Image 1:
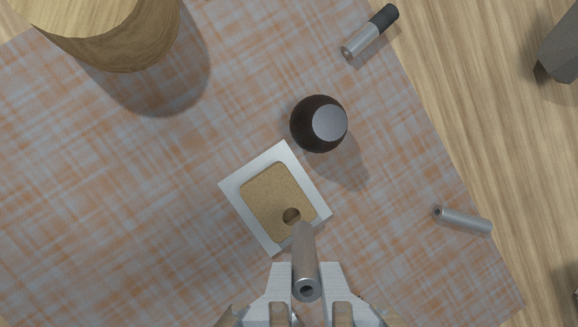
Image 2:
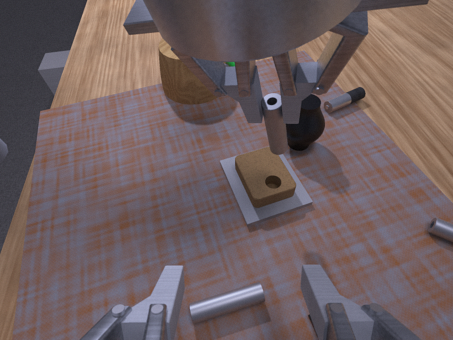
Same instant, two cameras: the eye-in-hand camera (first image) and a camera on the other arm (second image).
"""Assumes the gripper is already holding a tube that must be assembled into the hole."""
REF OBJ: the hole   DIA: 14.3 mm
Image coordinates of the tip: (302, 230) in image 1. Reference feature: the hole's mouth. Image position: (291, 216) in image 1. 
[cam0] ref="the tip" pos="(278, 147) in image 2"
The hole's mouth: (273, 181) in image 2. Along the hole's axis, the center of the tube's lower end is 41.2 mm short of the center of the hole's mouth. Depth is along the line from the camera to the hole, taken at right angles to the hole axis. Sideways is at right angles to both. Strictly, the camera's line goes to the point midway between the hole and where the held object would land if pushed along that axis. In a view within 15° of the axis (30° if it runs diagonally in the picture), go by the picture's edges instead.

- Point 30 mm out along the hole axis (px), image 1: (299, 229)
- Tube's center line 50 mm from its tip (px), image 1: (306, 287)
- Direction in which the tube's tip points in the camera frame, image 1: [0.01, -0.30, 0.95]
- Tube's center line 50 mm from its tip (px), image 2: (272, 103)
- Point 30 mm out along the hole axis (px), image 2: (276, 160)
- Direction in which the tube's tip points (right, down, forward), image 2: [0.24, 0.46, 0.85]
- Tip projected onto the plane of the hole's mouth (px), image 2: (273, 178)
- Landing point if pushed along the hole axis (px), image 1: (291, 212)

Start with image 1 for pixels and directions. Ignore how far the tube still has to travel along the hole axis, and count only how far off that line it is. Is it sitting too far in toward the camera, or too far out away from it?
Too far in toward the camera

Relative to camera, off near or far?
Near

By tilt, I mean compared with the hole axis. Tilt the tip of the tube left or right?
Left

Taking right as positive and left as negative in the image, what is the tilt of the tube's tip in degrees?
13°

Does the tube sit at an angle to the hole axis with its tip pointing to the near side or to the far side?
Near side

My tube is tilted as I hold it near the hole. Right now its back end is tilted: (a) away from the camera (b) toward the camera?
a

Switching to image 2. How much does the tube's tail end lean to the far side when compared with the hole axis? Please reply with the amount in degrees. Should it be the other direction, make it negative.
-11
